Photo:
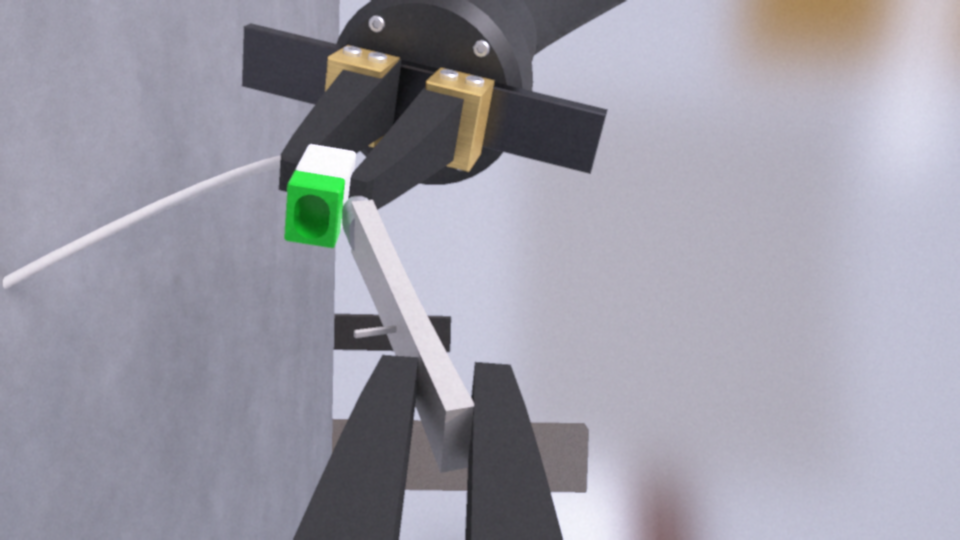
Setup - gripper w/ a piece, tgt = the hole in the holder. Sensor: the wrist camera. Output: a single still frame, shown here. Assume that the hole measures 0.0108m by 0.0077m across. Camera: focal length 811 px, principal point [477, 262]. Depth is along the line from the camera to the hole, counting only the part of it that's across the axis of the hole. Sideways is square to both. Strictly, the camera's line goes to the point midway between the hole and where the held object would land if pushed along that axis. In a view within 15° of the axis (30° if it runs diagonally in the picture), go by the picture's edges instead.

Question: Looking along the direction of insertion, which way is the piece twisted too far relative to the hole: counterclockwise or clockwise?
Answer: counterclockwise
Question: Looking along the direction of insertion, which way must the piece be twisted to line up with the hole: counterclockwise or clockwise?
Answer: clockwise
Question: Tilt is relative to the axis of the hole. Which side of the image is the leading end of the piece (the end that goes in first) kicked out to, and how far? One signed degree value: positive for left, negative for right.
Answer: 20°
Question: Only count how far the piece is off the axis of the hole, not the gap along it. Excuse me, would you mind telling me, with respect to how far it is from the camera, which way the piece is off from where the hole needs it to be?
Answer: Too near the camera
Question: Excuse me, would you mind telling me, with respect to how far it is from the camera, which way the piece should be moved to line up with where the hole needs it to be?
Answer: Farther from the camera
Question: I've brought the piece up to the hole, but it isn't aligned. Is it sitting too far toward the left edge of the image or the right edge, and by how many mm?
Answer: The right edge, 8.4 mm
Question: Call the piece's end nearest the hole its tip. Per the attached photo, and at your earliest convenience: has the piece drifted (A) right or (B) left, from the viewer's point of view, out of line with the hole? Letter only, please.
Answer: A
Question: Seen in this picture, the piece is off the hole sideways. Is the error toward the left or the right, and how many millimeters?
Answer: Toward the right, 8.4 mm
